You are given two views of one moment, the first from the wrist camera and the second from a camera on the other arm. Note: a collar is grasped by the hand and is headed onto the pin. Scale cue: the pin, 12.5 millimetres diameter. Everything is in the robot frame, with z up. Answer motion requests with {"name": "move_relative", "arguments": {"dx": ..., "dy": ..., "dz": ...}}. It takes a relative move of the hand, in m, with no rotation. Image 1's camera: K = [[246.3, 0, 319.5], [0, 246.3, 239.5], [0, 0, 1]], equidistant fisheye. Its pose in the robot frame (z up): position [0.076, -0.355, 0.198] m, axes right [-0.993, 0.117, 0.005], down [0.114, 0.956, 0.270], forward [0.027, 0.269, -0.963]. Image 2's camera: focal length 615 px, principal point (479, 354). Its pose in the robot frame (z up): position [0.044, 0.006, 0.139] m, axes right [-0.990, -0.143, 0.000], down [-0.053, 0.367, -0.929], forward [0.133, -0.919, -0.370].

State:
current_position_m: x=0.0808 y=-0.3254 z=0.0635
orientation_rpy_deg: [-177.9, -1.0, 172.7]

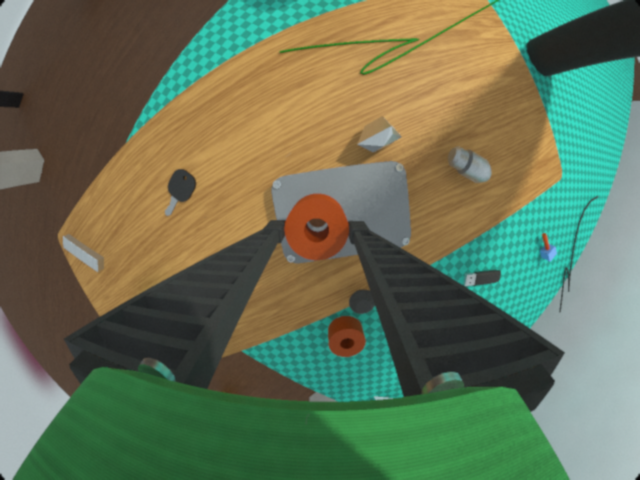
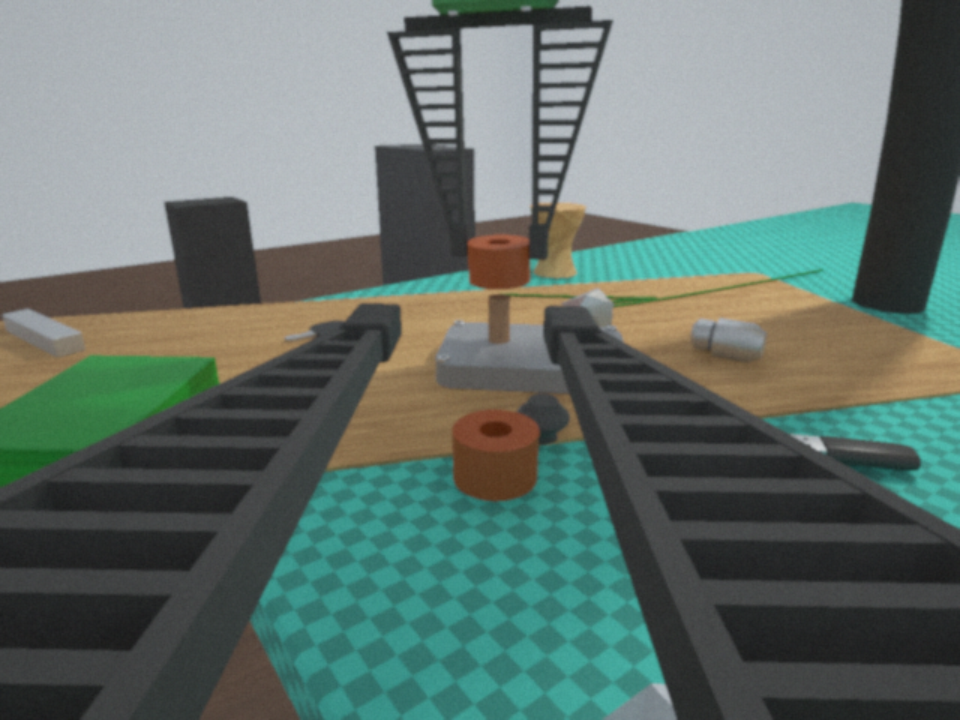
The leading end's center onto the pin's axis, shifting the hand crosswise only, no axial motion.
{"name": "move_relative", "arguments": {"dx": 0.0000, "dy": 0.0000, "dz": 0.0000}}
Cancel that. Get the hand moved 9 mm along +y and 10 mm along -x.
{"name": "move_relative", "arguments": {"dx": -0.0100, "dy": 0.0090, "dz": 0.0000}}
